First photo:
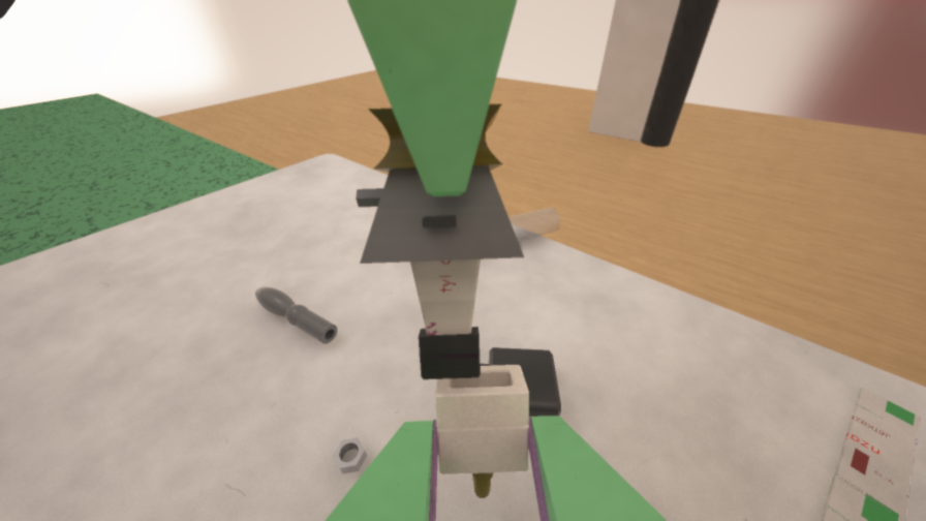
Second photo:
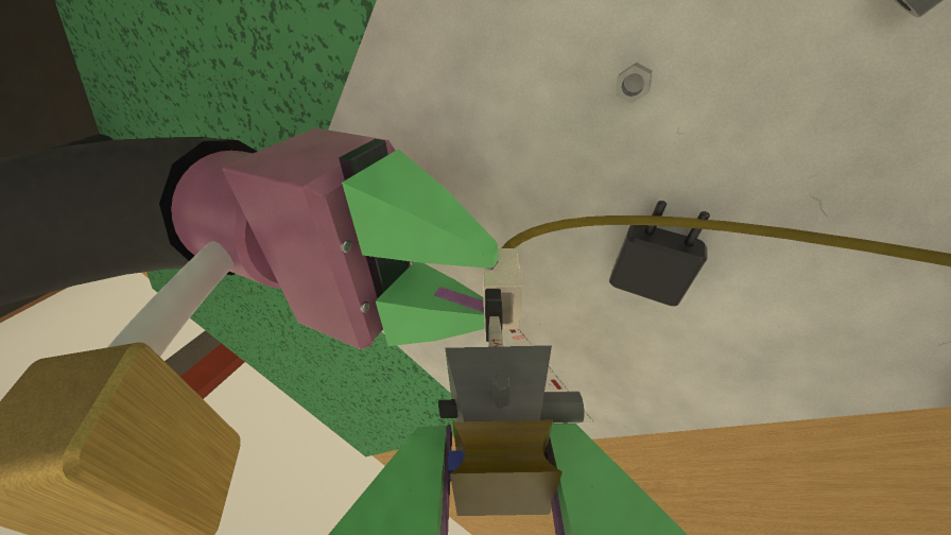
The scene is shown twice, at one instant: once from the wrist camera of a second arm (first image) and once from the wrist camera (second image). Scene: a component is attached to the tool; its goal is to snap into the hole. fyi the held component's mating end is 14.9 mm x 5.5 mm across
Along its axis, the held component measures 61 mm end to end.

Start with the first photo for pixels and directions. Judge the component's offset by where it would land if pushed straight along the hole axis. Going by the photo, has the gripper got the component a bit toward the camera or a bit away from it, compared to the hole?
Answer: A bit toward the camera, 4.0 mm.
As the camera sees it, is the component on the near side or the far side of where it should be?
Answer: the near side
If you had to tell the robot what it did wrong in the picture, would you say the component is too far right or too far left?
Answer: I'd say it's too far left.
